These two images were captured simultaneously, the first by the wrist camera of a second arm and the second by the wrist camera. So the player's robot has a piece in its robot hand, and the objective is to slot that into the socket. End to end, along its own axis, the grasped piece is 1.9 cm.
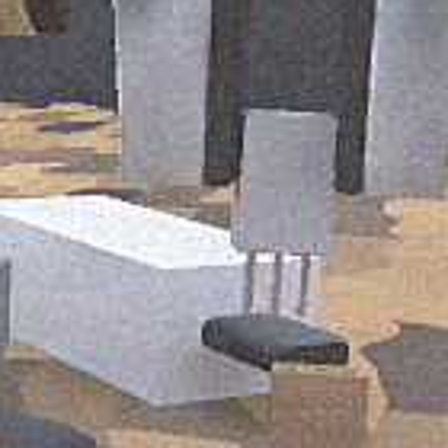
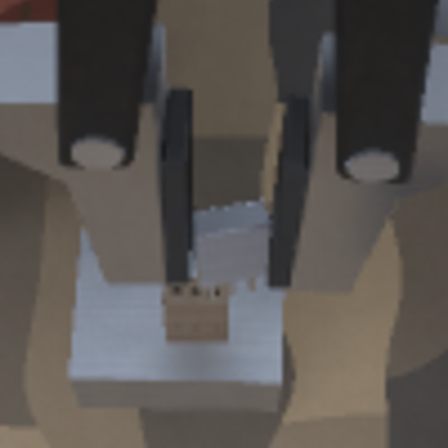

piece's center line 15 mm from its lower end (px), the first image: (287,154)
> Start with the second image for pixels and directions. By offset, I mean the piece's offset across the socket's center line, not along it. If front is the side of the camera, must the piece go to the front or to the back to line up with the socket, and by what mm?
To the back, 2 mm.
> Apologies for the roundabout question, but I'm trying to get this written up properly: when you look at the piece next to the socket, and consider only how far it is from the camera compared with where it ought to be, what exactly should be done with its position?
Move it farther from the camera
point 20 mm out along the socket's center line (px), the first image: (334,151)
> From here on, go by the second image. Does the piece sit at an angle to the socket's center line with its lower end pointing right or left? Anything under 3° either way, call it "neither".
neither
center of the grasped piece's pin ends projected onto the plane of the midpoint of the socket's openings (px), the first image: (271,361)
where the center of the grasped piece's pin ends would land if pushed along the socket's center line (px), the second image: (231,306)
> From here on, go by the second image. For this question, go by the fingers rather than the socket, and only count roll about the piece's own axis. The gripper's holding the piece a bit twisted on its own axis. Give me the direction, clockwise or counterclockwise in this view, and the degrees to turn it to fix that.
Clockwise, 15°
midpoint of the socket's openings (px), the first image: (320,369)
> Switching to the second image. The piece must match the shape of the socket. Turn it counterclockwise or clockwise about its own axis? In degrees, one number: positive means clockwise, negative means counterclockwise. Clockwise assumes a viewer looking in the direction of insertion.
14
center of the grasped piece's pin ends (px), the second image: (231,292)
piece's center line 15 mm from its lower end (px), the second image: (230,234)
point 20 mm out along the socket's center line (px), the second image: (194,218)
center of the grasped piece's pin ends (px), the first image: (273,315)
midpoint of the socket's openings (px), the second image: (196,290)
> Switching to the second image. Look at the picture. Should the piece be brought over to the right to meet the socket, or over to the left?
left
